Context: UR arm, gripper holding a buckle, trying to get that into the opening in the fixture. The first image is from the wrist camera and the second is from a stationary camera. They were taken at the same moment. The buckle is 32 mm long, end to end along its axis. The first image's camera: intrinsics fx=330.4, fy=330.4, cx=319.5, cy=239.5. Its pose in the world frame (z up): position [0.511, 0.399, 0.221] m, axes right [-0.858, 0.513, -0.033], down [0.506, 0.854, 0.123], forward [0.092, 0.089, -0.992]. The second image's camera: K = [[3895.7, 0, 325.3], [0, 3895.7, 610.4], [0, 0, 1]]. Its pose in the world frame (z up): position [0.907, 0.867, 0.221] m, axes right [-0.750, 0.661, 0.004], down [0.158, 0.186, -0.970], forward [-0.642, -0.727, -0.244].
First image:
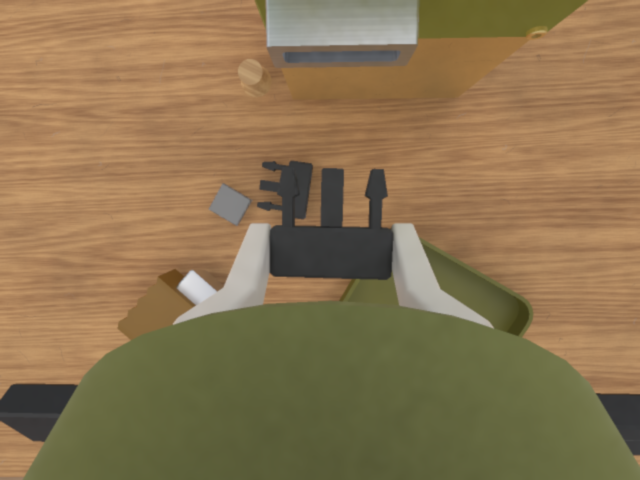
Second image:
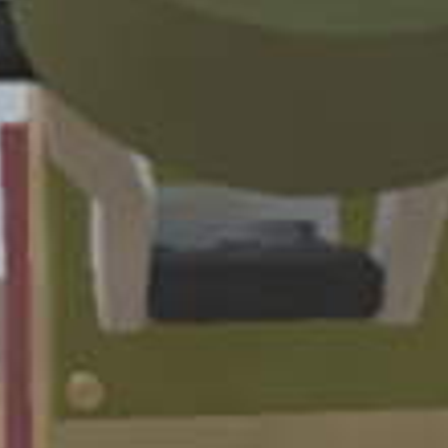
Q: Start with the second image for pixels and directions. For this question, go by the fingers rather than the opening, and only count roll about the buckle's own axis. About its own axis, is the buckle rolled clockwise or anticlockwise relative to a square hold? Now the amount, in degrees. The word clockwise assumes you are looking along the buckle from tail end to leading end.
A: 0°
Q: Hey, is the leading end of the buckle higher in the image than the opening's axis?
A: Yes
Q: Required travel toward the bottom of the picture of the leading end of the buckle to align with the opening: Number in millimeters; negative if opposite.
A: 2
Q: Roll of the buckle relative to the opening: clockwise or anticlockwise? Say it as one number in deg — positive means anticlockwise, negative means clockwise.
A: 0
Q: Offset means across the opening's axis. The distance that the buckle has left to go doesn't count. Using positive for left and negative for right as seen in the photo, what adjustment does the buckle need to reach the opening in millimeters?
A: -2 mm
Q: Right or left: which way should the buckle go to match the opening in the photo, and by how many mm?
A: Right, 2 mm
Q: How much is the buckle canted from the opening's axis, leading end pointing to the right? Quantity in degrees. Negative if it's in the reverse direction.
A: 1
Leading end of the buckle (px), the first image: (332, 169)
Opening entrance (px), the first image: (340, 56)
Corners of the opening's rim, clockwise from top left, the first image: (281, 52), (401, 50), (396, 61), (285, 62)
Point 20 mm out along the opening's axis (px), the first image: (340, 128)
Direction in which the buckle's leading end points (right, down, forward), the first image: [0.02, -0.99, -0.12]
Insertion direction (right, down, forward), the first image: [0.00, -0.99, -0.12]
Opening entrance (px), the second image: (220, 243)
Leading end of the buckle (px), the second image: (238, 260)
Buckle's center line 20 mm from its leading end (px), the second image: (256, 279)
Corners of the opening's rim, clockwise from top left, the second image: (122, 223), (317, 219), (316, 262), (123, 266)
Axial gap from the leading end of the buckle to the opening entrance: 32 mm
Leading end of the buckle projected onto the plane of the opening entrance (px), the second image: (207, 230)
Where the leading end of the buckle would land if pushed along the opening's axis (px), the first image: (333, 53)
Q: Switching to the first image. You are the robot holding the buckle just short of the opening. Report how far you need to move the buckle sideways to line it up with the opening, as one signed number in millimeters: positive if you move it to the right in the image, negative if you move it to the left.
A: +2 mm
